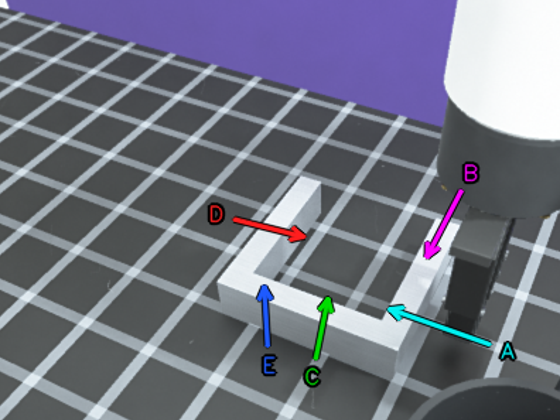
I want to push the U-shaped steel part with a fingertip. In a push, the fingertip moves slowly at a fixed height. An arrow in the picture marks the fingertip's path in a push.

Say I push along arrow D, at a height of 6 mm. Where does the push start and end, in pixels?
From [234, 219] to [303, 236]

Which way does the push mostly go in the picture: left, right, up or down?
right

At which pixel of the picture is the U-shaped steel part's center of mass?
[333, 281]

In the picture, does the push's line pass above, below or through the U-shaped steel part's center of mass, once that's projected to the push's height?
Above it

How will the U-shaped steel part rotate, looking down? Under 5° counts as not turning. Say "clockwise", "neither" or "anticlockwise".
clockwise
